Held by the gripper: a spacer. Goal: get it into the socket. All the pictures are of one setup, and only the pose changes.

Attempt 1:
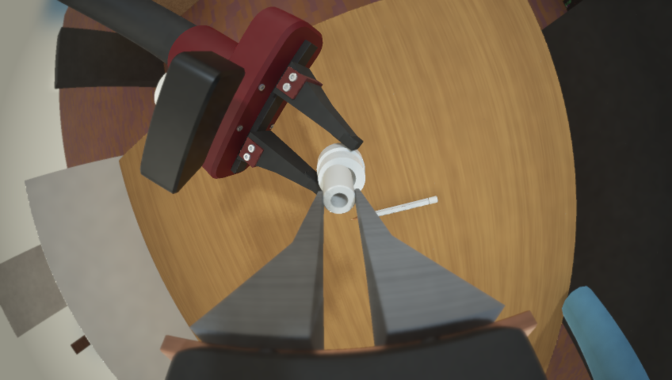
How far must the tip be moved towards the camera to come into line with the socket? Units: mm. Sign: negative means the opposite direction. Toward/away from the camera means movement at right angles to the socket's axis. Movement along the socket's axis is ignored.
-4

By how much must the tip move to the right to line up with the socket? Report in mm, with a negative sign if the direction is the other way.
+3

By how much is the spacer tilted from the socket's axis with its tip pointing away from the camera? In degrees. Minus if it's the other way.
0.0

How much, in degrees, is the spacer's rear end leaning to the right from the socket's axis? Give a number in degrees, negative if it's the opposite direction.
0.0

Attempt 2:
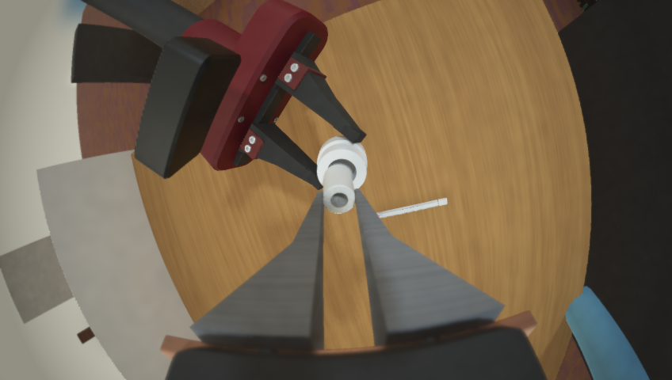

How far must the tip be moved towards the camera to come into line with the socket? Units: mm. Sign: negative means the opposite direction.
+3

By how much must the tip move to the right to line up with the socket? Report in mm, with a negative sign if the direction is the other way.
+2

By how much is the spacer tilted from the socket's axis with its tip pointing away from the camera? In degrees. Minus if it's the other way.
+0.4

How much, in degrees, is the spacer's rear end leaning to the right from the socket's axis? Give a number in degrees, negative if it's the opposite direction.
+3.8

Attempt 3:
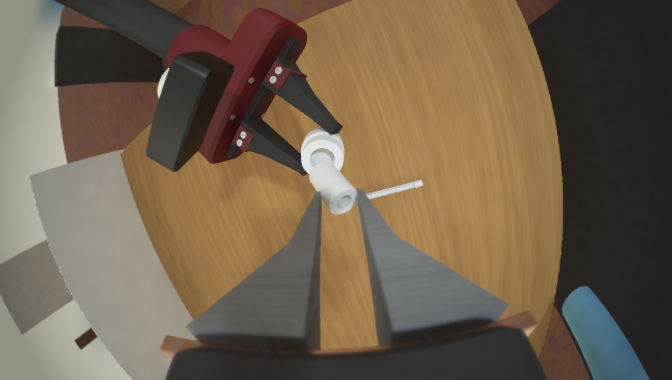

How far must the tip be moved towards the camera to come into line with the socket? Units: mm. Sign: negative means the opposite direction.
-5

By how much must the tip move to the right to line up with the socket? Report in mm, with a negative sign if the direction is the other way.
-1

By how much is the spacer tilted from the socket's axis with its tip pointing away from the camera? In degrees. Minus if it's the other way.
-7.9

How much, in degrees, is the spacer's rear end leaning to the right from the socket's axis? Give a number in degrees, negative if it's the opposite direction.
+25.8
